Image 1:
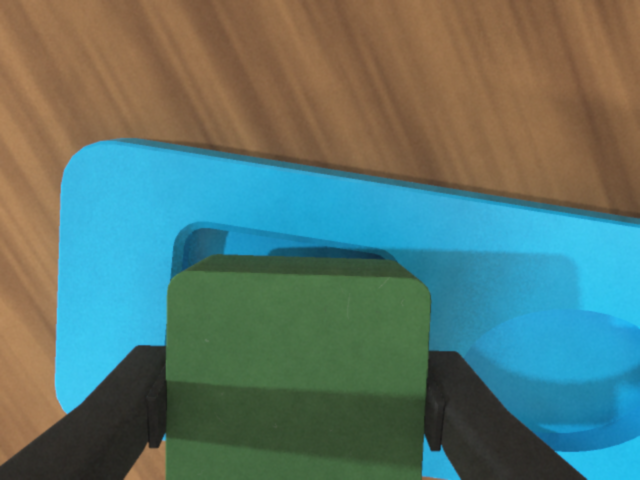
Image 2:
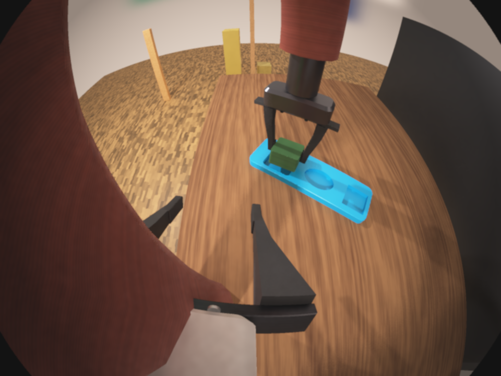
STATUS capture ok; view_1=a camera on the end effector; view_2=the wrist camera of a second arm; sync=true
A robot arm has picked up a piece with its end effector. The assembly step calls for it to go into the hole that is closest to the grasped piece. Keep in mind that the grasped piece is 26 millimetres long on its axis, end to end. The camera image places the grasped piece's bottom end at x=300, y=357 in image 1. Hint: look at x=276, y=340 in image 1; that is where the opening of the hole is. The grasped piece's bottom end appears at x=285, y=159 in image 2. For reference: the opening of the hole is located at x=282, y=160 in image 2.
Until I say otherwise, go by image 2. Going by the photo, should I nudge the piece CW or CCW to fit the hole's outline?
Nudge it 7° CW.
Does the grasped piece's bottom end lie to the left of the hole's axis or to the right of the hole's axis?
right
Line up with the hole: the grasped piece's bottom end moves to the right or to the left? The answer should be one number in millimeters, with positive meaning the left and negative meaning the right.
5.6
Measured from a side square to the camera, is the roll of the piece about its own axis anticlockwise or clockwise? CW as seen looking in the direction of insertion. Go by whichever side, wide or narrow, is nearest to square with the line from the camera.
clockwise
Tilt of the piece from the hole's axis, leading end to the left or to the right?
left
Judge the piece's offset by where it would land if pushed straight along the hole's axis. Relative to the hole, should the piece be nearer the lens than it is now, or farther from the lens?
Farther
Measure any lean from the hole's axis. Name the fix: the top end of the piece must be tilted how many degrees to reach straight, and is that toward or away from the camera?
9 degrees toward the camera
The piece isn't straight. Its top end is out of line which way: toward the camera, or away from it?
away
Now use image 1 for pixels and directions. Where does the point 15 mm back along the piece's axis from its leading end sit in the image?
x=298, y=380
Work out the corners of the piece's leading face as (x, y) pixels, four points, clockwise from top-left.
x=199, y=253, x=406, y=260, x=396, y=457, x=197, y=451
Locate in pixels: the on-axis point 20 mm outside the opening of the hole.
x=268, y=384
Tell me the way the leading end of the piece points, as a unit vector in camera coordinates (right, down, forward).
[-0.01, -0.09, 1.00]
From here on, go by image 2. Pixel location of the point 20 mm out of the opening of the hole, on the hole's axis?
x=283, y=152
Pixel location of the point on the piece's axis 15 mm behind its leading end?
x=287, y=153
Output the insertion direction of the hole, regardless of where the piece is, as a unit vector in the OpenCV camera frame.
[0.02, 0.54, 0.84]
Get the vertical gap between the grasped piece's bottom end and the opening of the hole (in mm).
5.5
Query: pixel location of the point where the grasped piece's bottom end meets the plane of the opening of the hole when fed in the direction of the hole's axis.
x=285, y=161
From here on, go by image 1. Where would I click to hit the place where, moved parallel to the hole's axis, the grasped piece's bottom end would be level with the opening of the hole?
x=301, y=346
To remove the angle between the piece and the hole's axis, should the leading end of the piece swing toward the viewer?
yes
